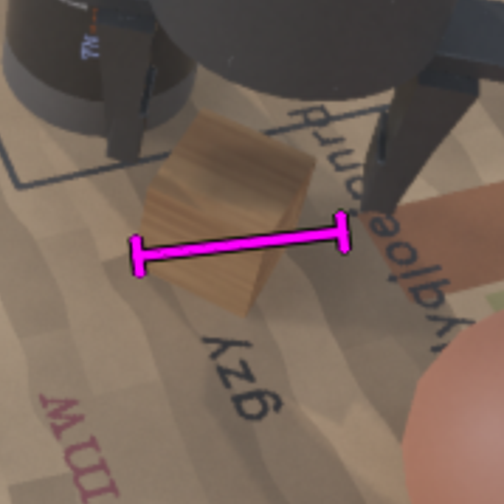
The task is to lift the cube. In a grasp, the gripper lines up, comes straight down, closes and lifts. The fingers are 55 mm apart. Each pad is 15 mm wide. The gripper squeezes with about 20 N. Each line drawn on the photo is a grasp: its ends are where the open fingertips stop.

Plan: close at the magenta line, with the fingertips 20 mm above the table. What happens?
It slips out as the fingers close.
